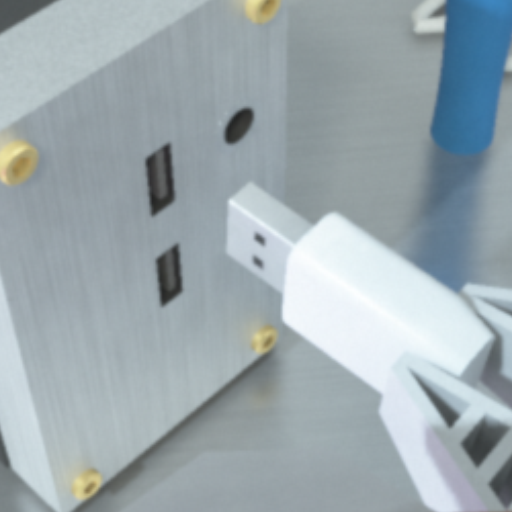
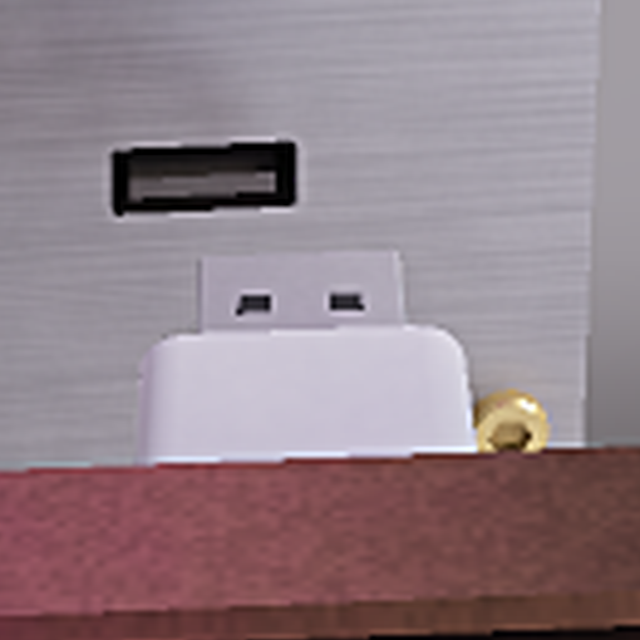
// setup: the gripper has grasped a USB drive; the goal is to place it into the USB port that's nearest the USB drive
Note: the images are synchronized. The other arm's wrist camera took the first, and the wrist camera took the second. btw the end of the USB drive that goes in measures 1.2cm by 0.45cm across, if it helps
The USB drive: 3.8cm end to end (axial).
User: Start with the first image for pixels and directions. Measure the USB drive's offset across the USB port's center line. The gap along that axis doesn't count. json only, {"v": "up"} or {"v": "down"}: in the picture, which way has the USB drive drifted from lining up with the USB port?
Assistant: {"v": "up"}

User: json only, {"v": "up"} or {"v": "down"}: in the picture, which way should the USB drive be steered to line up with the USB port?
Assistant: {"v": "down"}

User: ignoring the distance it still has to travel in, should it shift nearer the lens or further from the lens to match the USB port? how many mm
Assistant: further from the lens, 4 mm

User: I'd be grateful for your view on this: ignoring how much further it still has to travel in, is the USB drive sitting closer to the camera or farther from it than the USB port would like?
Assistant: closer

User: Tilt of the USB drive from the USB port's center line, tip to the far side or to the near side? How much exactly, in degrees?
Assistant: Near side, 7°

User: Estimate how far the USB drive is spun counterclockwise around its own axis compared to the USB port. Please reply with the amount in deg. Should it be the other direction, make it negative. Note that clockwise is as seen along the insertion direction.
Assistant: 2
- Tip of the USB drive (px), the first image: (237, 217)
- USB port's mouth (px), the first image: (160, 180)
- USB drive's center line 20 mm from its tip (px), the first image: (355, 300)
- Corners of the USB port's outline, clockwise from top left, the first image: (145, 158), (170, 141), (175, 200), (151, 218)
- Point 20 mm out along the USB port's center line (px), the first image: (260, 256)
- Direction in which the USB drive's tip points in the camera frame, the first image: [-0.77, -0.55, 0.31]
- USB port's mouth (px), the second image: (204, 178)
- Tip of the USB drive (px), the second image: (299, 283)
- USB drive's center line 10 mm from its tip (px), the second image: (302, 378)
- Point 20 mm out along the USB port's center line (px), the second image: (229, 322)
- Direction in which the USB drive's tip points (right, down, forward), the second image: [-0.03, -0.44, 0.90]
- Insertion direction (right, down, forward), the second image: [-0.12, -0.35, 0.93]
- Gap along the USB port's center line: 16 mm
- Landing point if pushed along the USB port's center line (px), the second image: (274, 174)
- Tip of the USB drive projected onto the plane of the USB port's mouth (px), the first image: (158, 157)
